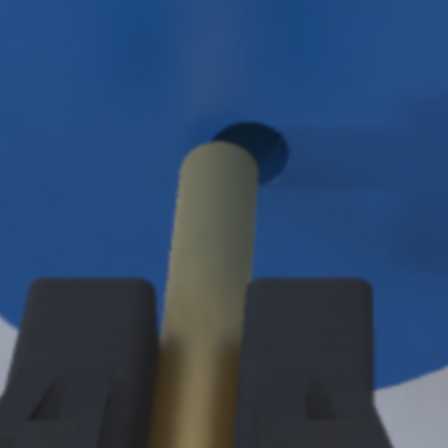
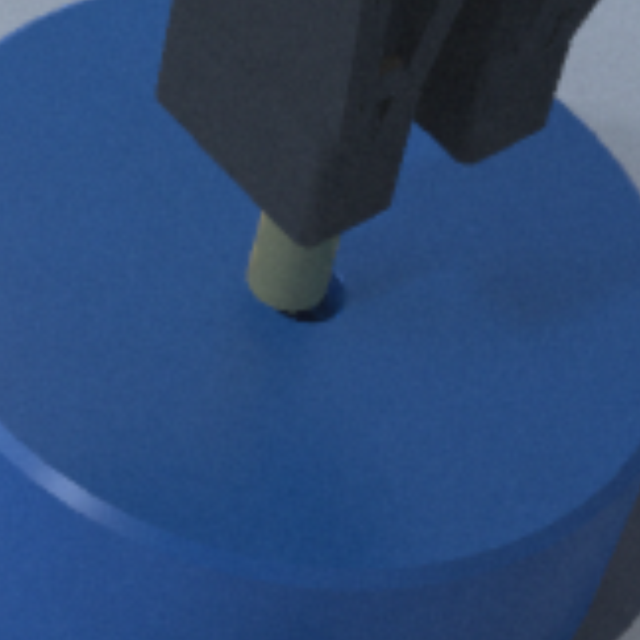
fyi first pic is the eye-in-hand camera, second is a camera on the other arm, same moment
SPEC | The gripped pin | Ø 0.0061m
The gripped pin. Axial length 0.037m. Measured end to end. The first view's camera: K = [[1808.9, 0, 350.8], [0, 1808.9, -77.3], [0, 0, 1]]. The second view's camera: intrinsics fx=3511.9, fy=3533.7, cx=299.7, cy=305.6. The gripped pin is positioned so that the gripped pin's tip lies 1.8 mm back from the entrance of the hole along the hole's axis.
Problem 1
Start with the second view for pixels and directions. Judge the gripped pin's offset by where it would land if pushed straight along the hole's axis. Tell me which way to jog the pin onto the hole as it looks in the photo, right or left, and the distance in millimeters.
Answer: Right, 1.5 millimeters
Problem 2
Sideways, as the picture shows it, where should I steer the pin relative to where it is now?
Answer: Further right
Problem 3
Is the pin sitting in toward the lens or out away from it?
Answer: in
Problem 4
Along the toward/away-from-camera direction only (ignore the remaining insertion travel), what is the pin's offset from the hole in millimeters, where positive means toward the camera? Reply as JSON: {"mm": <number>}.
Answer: {"mm": 1.7}
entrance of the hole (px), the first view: (249, 156)
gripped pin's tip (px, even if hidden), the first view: (219, 170)
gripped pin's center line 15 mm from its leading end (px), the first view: (208, 298)
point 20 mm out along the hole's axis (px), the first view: (247, 328)
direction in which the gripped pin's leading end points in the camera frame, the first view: [-0.01, -0.49, 0.87]
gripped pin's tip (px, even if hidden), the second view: (286, 283)
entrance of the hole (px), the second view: (305, 288)
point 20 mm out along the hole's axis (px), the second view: (360, 103)
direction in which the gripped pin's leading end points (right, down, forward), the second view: [-0.17, 0.64, 0.75]
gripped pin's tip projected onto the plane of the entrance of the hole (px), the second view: (281, 299)
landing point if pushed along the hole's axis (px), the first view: (220, 156)
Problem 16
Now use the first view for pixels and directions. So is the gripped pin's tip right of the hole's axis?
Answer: no
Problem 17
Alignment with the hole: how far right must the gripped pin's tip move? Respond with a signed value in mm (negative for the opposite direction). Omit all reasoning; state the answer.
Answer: 2.3
